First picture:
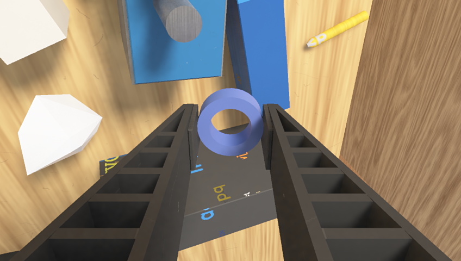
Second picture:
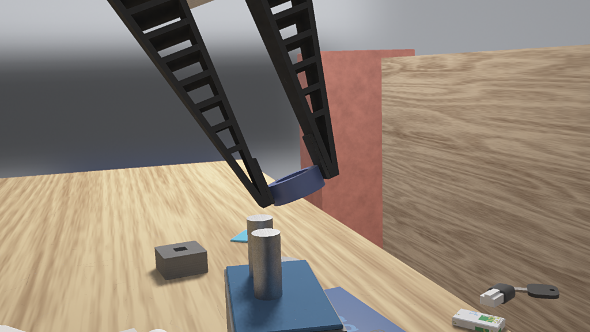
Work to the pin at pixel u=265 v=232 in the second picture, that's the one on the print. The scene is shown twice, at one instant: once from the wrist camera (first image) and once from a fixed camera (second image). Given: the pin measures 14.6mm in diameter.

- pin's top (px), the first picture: [184, 24]
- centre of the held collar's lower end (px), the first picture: [230, 117]
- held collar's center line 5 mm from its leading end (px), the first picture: [230, 122]
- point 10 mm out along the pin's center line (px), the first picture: [190, 33]
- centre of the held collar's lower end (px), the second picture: [299, 195]
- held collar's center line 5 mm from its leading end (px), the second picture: [295, 184]
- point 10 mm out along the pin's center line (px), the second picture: [265, 213]
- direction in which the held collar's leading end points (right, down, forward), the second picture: [0.39, 0.92, 0.07]
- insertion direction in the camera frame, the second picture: [0.03, 0.99, 0.17]
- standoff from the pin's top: 25 mm
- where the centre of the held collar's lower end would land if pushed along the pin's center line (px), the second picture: [301, 248]
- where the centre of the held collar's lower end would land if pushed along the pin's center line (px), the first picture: [212, 87]
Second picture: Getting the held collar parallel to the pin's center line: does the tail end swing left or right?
right
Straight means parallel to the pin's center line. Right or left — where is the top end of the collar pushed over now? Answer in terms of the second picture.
It is pushed over to the left.
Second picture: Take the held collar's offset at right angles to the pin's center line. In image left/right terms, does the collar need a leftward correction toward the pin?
Yes
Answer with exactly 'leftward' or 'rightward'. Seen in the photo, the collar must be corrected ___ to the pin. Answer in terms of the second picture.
leftward
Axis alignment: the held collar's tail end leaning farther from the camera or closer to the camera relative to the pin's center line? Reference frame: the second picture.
farther
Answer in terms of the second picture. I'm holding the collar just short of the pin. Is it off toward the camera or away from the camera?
It's off toward the camera.
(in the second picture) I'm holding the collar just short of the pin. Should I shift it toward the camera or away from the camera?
I should shift it away from the camera.
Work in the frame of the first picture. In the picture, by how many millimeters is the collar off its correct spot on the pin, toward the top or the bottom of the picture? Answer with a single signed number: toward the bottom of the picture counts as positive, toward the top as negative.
+31 mm
